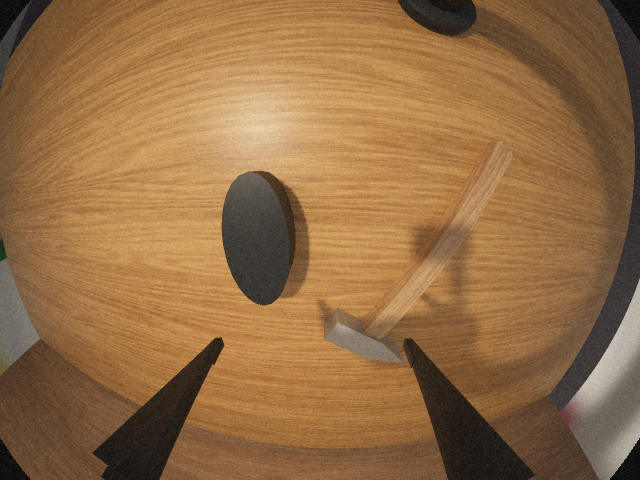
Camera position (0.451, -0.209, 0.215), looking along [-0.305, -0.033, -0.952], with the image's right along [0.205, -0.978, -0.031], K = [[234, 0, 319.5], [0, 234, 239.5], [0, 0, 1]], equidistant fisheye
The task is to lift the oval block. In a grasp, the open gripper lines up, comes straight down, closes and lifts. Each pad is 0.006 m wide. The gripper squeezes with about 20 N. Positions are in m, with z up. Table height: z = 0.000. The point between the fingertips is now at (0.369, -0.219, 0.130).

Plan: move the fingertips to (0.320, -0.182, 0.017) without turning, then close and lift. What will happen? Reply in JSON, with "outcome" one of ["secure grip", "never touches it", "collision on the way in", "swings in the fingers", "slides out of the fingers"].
{"outcome": "slides out of the fingers"}
